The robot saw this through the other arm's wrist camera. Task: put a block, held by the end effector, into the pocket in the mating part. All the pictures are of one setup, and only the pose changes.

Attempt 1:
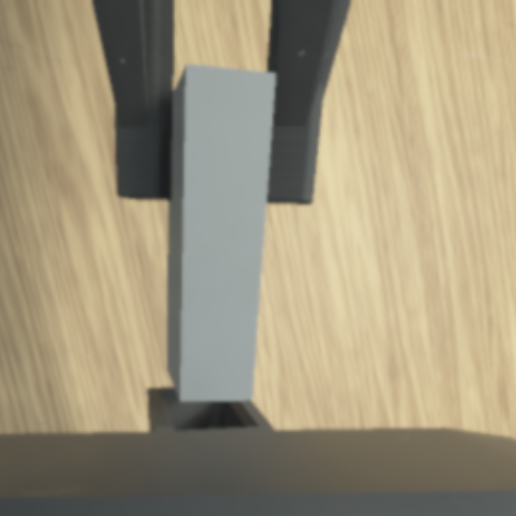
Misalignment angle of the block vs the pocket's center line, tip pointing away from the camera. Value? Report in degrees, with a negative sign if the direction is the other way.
0
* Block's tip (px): (205, 384)
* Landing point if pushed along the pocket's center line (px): (205, 409)

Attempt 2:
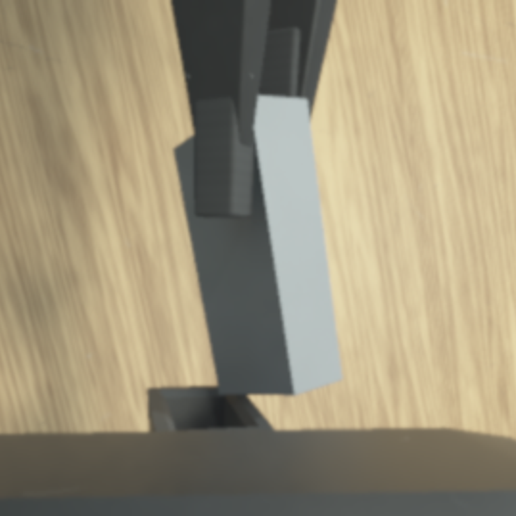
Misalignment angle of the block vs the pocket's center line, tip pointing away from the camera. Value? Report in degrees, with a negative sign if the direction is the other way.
-7
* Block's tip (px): (277, 387)
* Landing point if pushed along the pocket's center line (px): (276, 402)

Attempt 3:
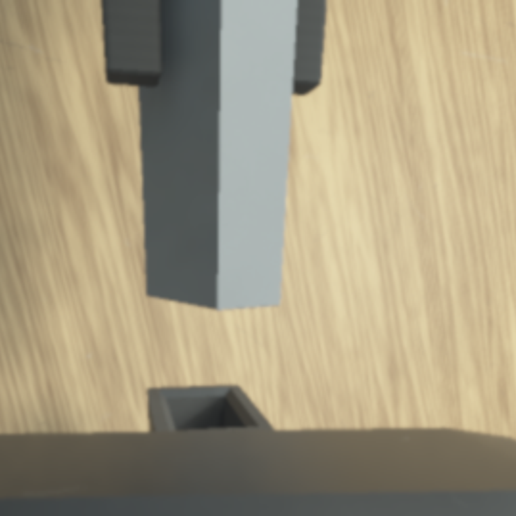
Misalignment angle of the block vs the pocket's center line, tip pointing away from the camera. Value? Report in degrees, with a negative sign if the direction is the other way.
0
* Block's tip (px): (209, 300)
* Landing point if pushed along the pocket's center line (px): (208, 413)

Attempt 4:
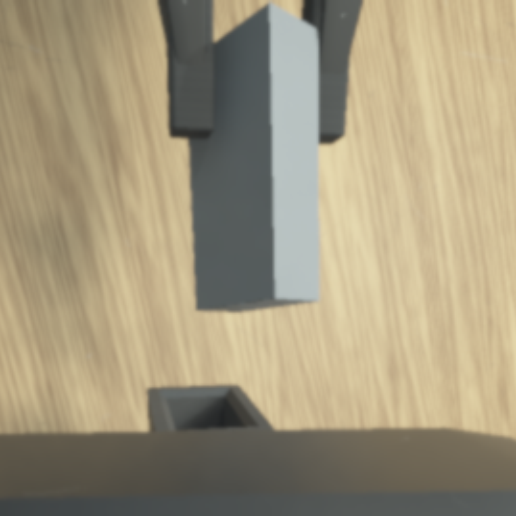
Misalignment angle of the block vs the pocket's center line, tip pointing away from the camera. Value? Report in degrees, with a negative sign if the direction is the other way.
-12
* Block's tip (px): (254, 306)
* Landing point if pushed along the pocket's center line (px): (251, 390)

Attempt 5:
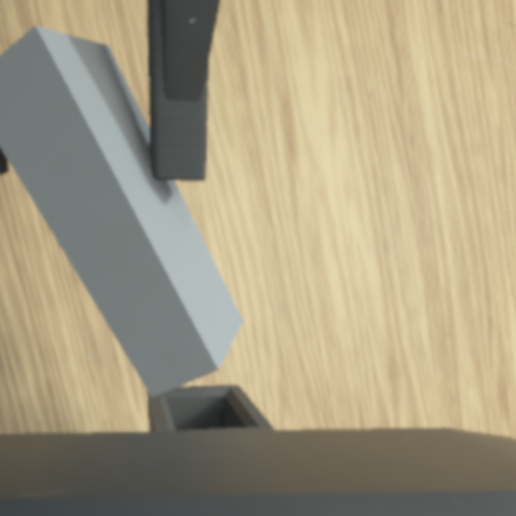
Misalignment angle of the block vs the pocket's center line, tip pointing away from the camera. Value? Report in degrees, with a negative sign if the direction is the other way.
+3
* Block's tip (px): (201, 357)
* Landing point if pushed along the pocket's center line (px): (201, 418)

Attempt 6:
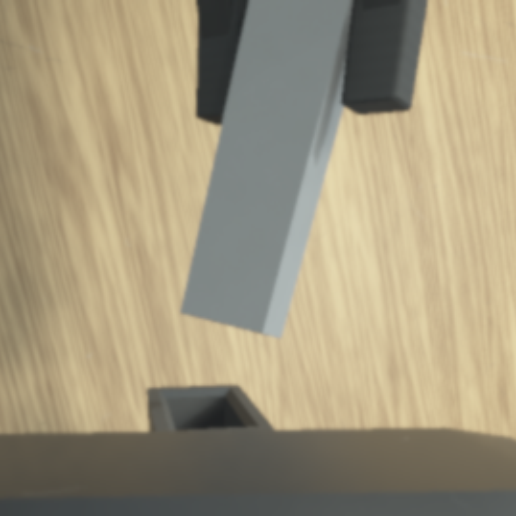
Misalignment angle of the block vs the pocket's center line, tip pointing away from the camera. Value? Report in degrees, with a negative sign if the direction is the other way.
-8
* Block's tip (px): (236, 327)
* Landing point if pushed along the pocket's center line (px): (233, 426)

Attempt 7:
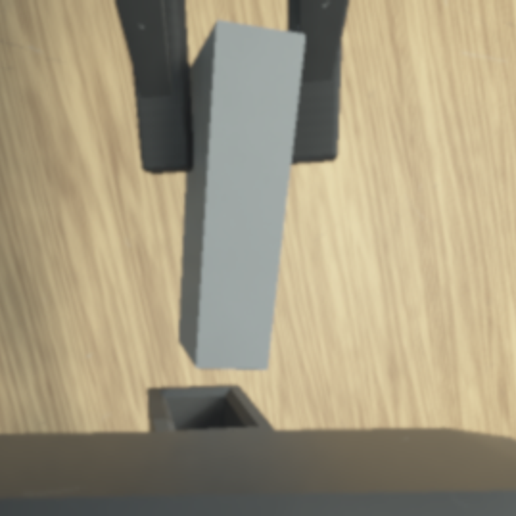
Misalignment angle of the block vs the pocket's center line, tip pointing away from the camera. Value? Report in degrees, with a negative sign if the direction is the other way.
0
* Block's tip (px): (218, 354)
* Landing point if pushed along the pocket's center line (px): (218, 406)

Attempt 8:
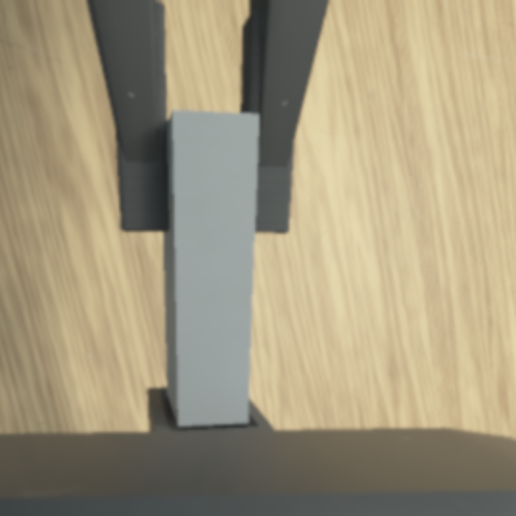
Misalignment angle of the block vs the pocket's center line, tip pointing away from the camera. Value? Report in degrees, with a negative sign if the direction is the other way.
0
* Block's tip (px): (203, 405)
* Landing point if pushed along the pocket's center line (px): (203, 406)
